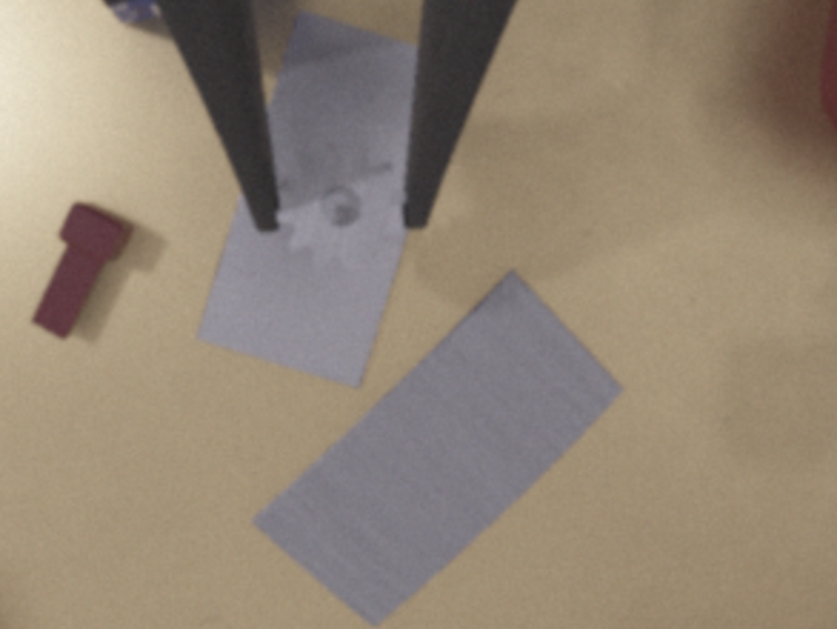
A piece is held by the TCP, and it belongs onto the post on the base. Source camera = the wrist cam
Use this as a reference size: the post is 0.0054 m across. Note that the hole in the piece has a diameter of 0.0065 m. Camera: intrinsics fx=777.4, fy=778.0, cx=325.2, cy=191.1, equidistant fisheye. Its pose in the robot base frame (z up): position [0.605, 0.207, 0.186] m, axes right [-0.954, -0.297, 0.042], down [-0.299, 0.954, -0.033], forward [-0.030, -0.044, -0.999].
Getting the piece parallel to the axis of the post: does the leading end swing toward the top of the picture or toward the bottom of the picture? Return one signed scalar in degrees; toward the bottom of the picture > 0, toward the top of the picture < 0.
0
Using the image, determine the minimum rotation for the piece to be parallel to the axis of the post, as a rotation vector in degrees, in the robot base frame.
[1, -3, 0]
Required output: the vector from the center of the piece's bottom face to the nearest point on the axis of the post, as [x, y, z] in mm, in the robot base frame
[-0.1, -0.1, 0.0]
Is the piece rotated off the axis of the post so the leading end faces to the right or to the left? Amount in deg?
Right, 4°
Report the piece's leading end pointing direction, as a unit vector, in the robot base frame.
[-0.06, -0.02, -1.00]
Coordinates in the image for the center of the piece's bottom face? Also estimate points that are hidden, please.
(341, 207)
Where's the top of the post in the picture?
(336, 208)
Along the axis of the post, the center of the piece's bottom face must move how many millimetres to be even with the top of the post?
Hard to tell from nearly end-on: roughly 8 to 24 mm. A side view would settle it.
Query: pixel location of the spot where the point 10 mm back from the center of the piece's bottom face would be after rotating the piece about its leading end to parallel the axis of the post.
(345, 206)
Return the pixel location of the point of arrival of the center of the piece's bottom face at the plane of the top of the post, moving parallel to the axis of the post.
(336, 208)
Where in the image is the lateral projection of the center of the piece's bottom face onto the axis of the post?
(341, 207)
